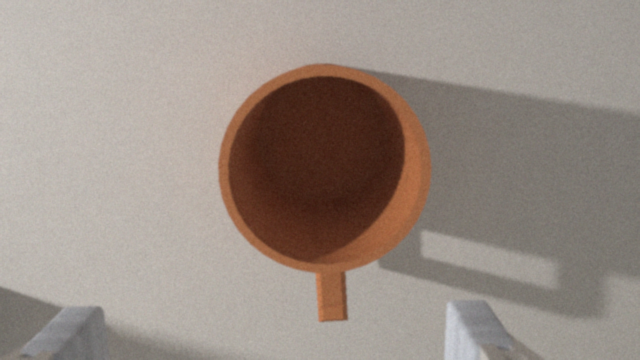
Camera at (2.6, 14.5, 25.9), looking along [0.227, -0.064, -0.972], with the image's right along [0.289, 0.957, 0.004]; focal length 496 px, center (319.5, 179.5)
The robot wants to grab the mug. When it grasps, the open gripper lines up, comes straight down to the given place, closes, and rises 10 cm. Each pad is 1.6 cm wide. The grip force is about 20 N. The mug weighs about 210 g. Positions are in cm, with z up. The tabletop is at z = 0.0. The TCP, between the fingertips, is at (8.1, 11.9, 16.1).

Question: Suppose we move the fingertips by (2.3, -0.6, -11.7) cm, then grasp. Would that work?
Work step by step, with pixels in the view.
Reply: Open fingertips: (220, 247) and (380, 244)
Their height above the table: 4.4 cm
Way in: clear.
The fingers overlap it by 4.6 cm from their tips.
Width at the pads: 1.1 cm
Once gripped, the pads press on it head-on.
Weight: about 210 g
Center of mass: (324, 162), 3.4 cm horizontally from the middle of where it's gripped
The pads can hold that.
Answer: Yes.
